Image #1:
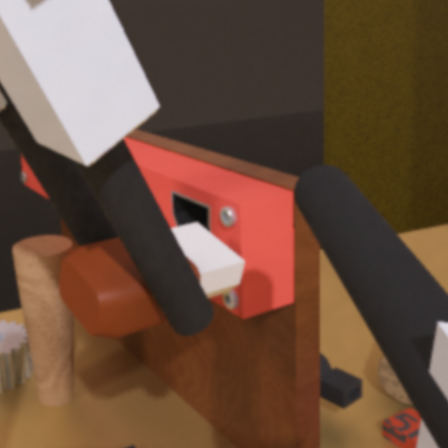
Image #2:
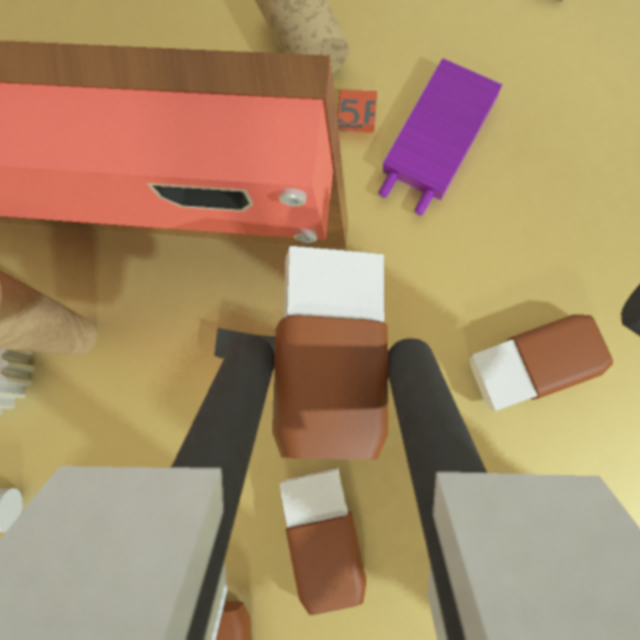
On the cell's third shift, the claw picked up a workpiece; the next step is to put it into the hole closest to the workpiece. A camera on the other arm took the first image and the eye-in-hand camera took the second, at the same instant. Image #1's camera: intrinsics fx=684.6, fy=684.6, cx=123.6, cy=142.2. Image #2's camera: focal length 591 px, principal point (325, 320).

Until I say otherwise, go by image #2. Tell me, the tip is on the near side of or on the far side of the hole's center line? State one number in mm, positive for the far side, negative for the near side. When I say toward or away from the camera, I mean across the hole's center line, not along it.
-6
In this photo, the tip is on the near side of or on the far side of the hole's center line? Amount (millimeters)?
Near side, 6 mm
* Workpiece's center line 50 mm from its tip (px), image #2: (328, 457)
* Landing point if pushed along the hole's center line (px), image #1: (250, 249)
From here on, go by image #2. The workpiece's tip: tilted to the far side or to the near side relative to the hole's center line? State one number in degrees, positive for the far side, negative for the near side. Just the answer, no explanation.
4
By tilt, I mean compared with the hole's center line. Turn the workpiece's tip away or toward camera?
toward
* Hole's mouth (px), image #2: (204, 198)
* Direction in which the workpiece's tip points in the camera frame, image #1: [0.84, -0.11, 0.53]
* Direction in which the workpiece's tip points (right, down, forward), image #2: [0.02, -0.97, 0.23]
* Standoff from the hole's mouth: 13 mm
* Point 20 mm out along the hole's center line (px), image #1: (143, 229)
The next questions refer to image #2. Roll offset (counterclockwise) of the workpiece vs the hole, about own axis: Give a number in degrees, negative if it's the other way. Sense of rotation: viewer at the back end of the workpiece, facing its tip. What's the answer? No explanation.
-16
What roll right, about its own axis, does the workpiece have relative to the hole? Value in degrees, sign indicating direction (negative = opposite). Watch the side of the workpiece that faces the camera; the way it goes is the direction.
16
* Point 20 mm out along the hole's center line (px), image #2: (194, 271)
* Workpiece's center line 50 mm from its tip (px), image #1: (79, 295)
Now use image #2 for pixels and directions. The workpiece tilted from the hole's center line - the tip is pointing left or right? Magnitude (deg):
Left, 4 degrees
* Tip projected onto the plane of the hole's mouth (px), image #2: (336, 209)
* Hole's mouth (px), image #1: (190, 218)
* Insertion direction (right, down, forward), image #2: [0.10, -0.98, 0.17]
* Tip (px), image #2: (331, 258)
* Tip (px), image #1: (216, 259)
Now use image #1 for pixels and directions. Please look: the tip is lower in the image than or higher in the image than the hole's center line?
Lower
